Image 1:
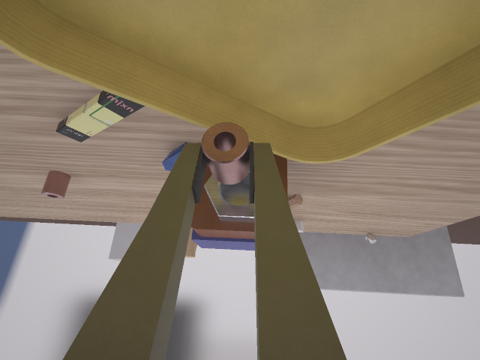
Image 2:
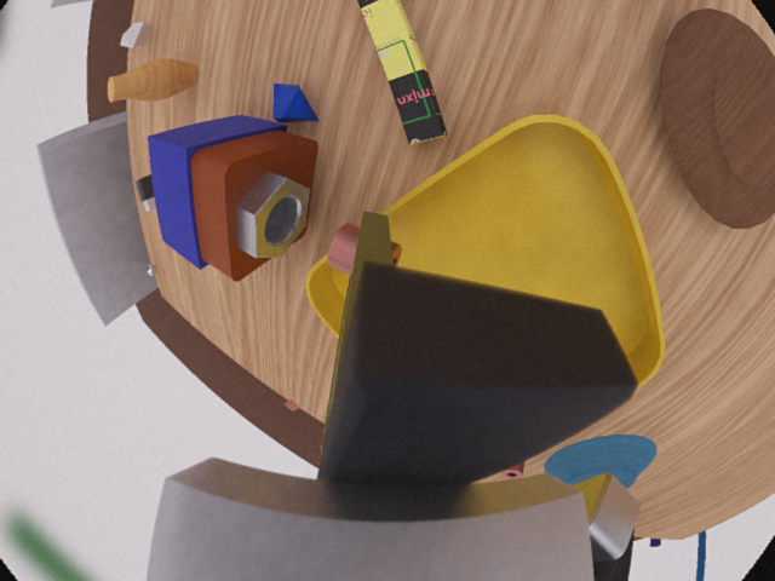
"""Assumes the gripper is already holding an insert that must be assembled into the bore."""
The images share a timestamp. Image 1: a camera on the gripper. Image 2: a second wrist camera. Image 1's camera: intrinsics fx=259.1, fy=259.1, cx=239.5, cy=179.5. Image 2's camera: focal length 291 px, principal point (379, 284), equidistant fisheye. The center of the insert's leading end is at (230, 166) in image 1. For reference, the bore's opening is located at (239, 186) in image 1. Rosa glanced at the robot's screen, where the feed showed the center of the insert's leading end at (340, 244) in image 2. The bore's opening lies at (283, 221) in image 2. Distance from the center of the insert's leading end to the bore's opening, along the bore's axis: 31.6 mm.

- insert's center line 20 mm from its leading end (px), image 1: (225, 144)
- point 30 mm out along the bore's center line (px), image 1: (237, 164)
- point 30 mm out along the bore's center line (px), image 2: (338, 247)
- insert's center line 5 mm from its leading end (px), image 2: (351, 249)
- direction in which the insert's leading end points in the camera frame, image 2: [-0.88, -0.42, 0.21]
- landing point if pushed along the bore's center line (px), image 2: (281, 216)
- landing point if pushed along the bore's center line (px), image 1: (233, 189)

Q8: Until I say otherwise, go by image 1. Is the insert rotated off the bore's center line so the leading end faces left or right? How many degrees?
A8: right, 2°

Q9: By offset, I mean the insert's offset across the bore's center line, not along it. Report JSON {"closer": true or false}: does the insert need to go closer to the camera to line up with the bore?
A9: {"closer": false}

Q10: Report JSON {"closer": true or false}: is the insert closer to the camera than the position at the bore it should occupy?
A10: {"closer": true}

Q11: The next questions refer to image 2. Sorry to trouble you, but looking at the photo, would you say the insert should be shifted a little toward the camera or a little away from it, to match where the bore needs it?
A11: away
